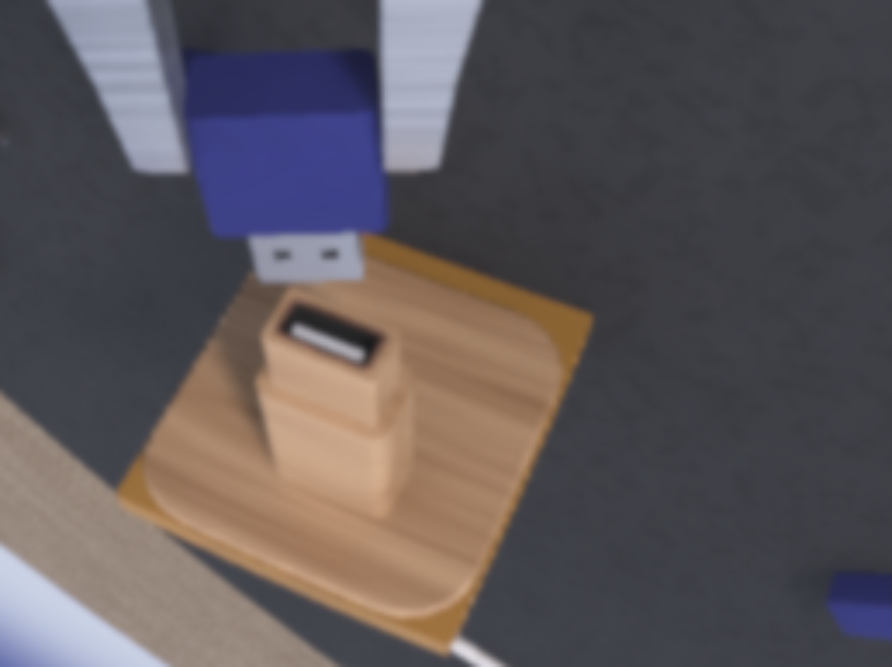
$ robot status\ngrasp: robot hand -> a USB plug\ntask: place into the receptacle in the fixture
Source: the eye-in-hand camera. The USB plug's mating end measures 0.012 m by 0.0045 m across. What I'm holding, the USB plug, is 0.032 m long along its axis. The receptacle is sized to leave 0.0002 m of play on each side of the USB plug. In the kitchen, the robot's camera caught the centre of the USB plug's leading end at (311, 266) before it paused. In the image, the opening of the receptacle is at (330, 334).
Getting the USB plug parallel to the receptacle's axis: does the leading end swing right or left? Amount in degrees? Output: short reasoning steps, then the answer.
Leading end at (311, 266)
30 mm back along its center line: (281, 94)
If it were straight, that would be at (293, 96)
The difference has a component of 11.1 px left
At about 10.37 px/mm, that's 11.1 / 10.37 = 1.1 mm
Its tail end leans asin(1.1 / 30) = 2° that way, so its leading end points right
So: left, 2 degrees

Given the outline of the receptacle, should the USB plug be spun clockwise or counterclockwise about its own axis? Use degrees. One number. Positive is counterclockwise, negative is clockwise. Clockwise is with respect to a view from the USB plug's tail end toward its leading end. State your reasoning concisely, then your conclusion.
Across its leading end, its midline runs from (260, 267) to (363, 264)
Matched to the receptacle, that would run from (266, 249) to (358, 283)
So it's rolled about 25° counterclockwise
So: -25

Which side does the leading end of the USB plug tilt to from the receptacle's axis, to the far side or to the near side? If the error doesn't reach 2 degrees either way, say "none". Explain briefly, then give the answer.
Leading end at (311, 266)
30 mm back along its center line: (281, 94)
If it were straight, that would be at (293, 96)
The difference has a component of 3.2 px to the far side
At about 7.79 px/mm, that's 3.2 / 7.79 = 0.4 mm
Its tail end leans asin(0.4 / 30) = 1° that way, so its leading end points to the near side
So: none

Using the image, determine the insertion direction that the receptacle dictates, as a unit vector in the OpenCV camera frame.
[0.01, 0.65, 0.76]

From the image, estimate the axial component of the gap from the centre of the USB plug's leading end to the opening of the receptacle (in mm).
14.7 mm

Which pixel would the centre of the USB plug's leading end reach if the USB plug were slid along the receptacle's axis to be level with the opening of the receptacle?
(318, 328)

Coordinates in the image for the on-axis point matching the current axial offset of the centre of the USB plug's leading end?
(324, 271)

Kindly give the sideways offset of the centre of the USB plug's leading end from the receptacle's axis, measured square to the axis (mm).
1.7 mm
